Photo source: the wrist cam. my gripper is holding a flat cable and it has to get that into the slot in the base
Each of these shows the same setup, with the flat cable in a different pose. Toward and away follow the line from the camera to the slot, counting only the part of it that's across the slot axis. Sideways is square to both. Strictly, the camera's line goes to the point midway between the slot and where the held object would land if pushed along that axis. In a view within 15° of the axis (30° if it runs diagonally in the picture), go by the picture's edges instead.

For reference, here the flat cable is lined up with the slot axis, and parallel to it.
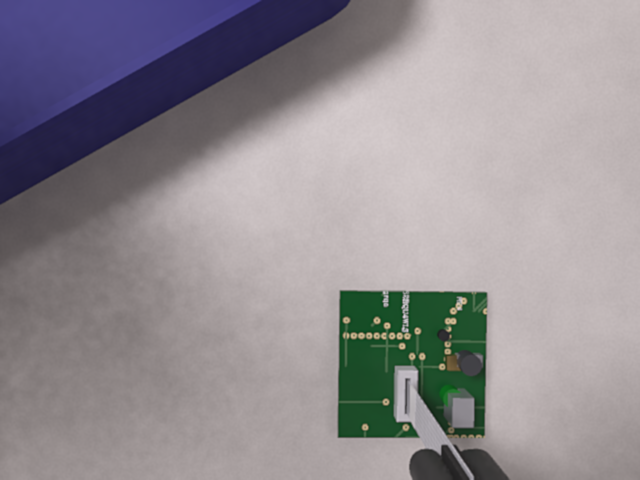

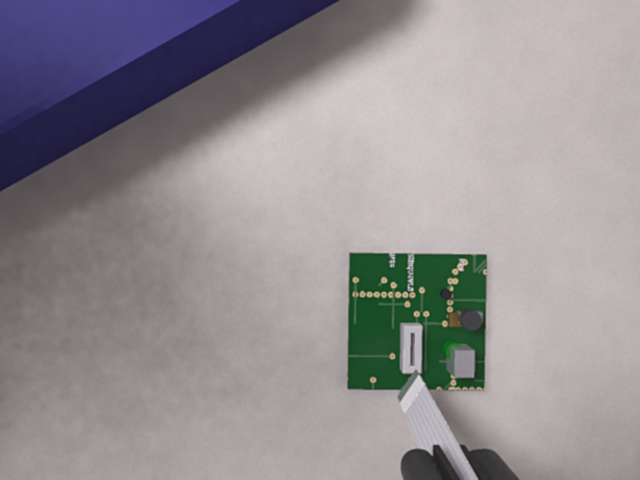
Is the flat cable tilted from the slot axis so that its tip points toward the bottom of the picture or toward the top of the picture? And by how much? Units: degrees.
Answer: Up, 6°
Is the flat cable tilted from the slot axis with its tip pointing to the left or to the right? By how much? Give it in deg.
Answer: 0°
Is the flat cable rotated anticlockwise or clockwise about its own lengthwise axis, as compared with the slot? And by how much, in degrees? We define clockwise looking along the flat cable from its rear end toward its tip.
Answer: Clockwise, 31°
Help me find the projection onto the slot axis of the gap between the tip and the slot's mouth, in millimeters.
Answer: 10.5 mm

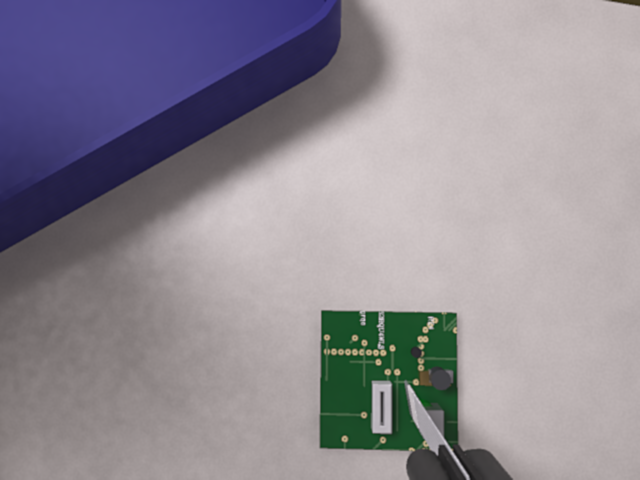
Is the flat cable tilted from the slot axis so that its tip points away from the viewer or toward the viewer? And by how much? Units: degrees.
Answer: Toward, 6°
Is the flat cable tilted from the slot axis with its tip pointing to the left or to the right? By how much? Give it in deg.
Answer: Left, 1°
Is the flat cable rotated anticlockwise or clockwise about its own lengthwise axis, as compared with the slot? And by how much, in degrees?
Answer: Anticlockwise, 11°
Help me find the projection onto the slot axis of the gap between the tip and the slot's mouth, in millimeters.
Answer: 11.3 mm

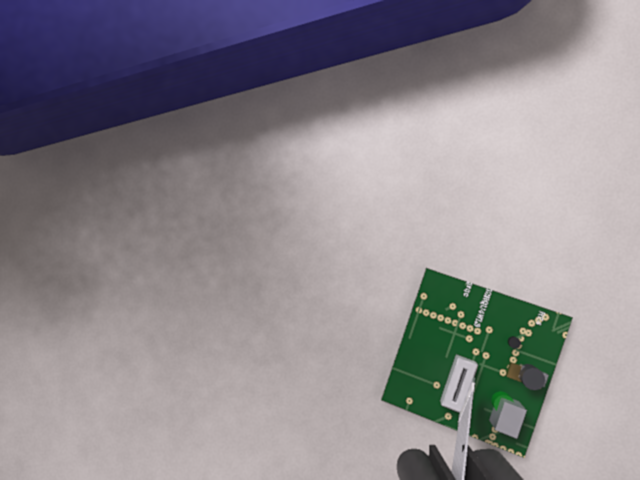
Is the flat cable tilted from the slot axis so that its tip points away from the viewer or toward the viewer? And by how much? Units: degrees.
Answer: Toward, 1°
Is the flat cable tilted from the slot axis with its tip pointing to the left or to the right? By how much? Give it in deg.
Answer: Right, 13°
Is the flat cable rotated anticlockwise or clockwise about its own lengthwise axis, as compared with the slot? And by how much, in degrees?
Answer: Clockwise, 1°
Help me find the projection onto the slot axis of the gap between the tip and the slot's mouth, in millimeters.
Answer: 5.1 mm

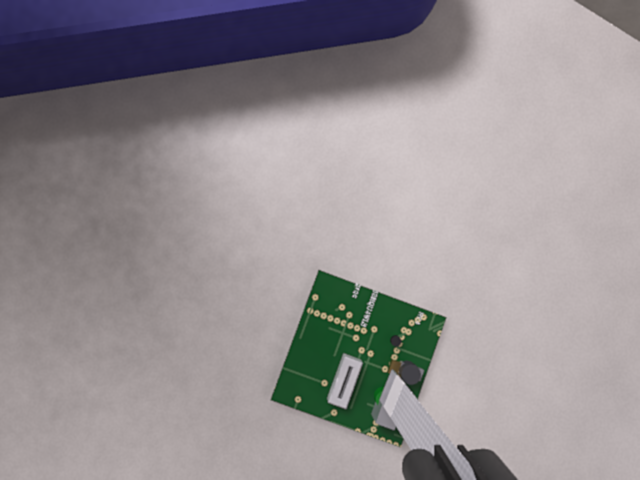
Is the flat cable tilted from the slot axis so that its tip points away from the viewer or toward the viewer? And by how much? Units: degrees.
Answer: Toward, 11°
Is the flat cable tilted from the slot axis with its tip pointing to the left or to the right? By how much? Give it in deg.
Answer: Left, 2°
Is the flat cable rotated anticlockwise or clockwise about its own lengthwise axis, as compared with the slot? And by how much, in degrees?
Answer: 0°
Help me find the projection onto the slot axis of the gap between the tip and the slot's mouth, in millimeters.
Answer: 10.4 mm

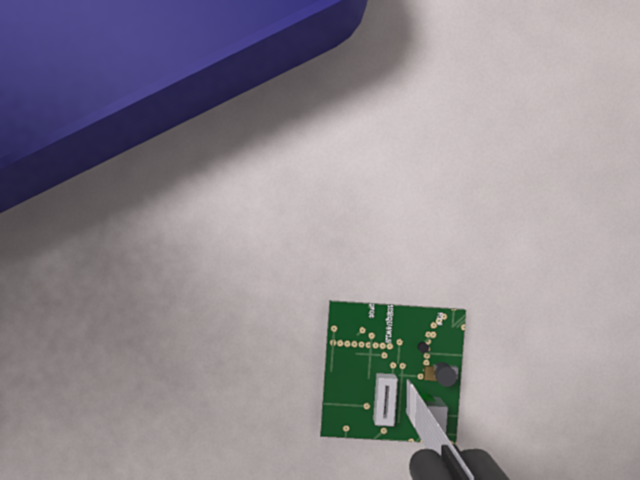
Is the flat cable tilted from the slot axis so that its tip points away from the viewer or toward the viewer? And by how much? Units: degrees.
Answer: 0°
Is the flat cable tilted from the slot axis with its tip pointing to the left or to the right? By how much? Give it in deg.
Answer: 0°
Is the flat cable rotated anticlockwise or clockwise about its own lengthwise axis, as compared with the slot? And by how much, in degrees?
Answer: Anticlockwise, 3°
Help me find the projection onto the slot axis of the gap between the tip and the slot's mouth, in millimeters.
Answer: 10.8 mm

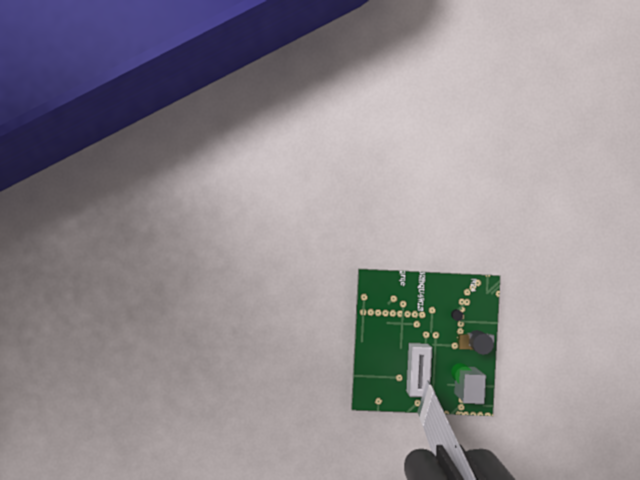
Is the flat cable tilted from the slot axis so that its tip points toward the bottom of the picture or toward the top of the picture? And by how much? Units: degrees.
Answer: Up, 1°
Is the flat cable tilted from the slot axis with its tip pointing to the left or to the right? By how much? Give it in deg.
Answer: Right, 6°
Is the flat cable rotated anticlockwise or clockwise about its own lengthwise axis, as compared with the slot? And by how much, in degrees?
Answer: Clockwise, 13°
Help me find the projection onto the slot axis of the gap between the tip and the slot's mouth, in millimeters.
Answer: 5.3 mm
